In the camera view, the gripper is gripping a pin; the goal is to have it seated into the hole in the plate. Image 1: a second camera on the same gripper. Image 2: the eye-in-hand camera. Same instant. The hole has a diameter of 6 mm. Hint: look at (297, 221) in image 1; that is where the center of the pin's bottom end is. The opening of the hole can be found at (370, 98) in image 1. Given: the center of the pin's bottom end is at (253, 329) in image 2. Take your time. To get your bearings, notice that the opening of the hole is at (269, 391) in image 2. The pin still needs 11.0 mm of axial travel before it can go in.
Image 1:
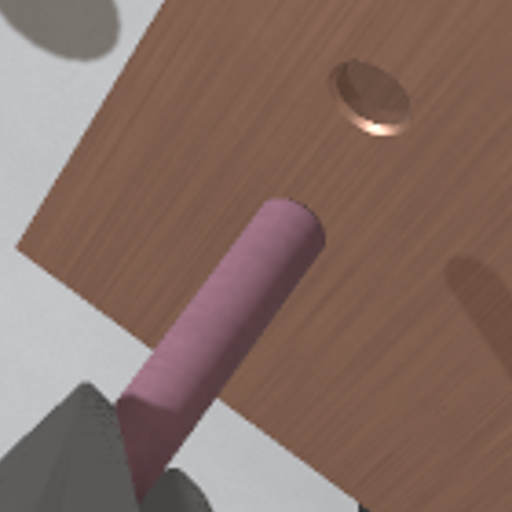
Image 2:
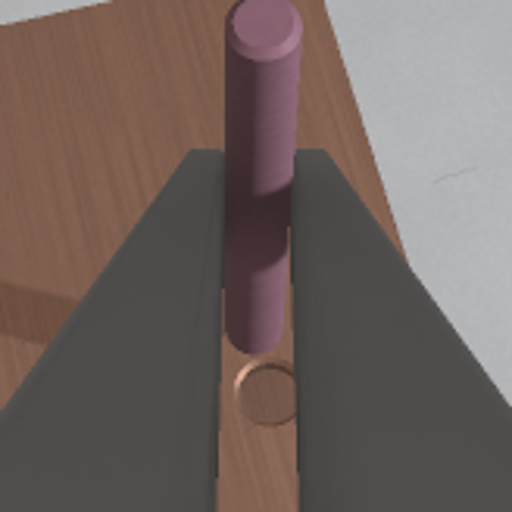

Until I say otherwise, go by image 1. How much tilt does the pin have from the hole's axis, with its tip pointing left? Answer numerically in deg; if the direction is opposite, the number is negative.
-1

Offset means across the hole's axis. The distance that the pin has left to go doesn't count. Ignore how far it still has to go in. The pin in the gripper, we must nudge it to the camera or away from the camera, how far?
To the camera, 2.4 mm.

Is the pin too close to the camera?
No.
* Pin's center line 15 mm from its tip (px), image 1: (190, 366)
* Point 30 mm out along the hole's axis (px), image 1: (163, 387)
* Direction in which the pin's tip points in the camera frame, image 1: [0.51, -0.66, 0.55]
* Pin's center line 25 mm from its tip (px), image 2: (257, 219)
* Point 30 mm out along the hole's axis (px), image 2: (271, 271)
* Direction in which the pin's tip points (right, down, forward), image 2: [-0.01, 0.51, 0.86]
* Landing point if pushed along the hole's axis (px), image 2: (254, 370)
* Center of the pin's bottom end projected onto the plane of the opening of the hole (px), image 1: (367, 122)

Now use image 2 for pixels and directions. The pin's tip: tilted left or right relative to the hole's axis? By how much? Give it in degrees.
1° left

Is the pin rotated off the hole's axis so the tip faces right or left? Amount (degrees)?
1° left

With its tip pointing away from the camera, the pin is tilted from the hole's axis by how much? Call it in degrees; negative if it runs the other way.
0
